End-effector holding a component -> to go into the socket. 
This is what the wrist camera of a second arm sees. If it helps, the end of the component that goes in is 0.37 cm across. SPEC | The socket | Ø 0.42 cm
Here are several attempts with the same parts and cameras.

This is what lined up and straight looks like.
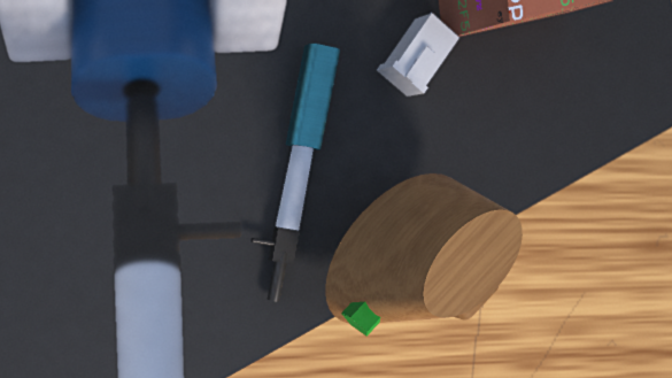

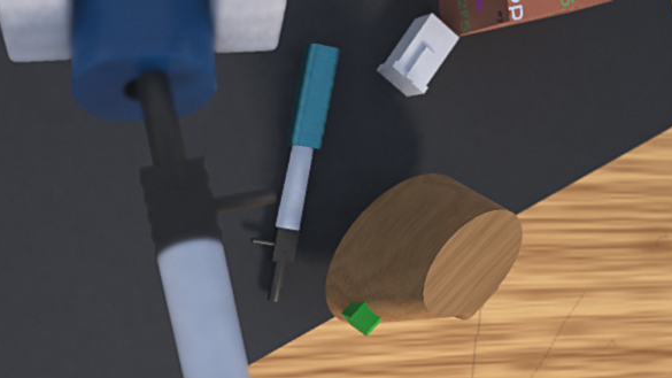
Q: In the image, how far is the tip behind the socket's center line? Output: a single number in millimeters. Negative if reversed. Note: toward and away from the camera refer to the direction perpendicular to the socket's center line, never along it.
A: -2.5
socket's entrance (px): (141, 90)

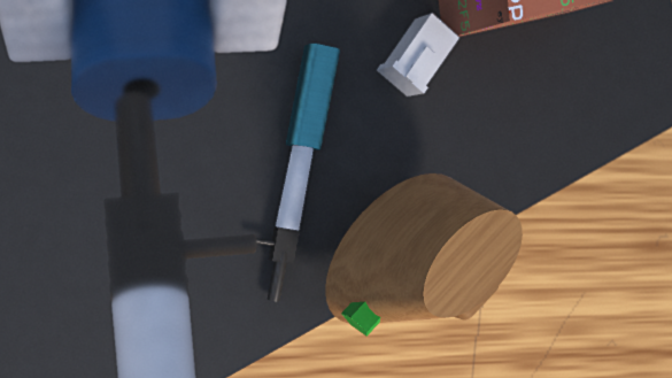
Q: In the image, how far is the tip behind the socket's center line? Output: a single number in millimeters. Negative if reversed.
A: -9.5
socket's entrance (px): (141, 90)

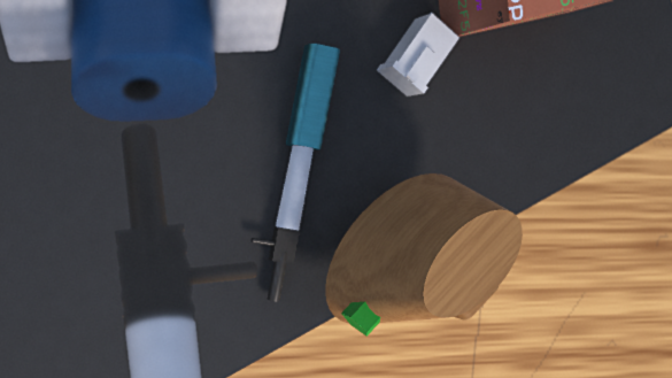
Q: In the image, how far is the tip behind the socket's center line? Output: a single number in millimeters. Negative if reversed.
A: -4.4
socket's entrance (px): (141, 90)
